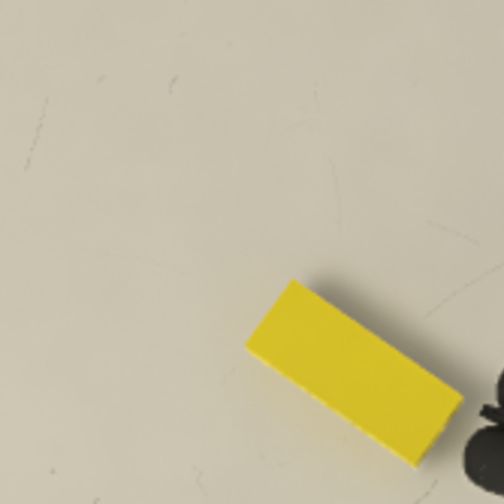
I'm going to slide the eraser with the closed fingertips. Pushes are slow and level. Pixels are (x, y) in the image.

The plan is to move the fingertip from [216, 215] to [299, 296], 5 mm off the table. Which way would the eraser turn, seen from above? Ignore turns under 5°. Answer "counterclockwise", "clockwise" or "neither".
neither
